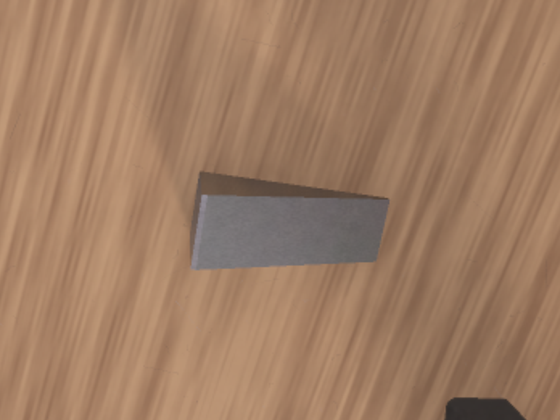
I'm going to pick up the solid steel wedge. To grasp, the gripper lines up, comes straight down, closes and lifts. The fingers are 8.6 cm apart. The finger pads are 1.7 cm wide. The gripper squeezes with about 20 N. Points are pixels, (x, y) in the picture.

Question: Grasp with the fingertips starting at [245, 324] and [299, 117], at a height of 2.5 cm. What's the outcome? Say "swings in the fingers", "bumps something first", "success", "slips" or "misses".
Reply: success
